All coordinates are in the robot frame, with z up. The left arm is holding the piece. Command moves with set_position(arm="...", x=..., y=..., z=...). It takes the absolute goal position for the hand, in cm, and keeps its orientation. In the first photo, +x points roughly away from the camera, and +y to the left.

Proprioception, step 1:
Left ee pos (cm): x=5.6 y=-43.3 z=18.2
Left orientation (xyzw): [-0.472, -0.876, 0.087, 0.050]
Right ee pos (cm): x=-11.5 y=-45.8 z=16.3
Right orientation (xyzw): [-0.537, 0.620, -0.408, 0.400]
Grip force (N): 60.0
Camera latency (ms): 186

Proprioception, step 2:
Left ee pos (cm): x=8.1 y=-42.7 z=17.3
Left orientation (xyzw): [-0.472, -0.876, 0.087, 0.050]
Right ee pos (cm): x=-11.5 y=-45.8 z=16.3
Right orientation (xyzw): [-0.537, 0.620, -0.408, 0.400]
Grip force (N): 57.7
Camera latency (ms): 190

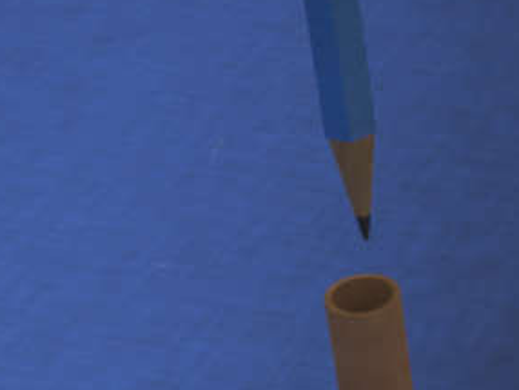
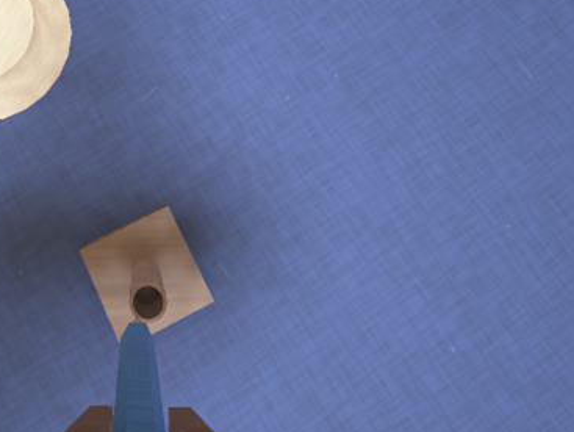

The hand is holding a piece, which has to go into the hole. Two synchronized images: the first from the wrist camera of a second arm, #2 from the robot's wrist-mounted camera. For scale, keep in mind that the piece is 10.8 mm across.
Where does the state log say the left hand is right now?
x=8.1 y=-42.7 z=17.3
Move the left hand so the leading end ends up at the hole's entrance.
set_position(arm="left", x=7.6, y=-42.5, z=16.4)
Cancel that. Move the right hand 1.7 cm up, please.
set_position(arm="right", x=-11.5, y=-45.8, z=18.0)
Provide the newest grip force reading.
57.7 N
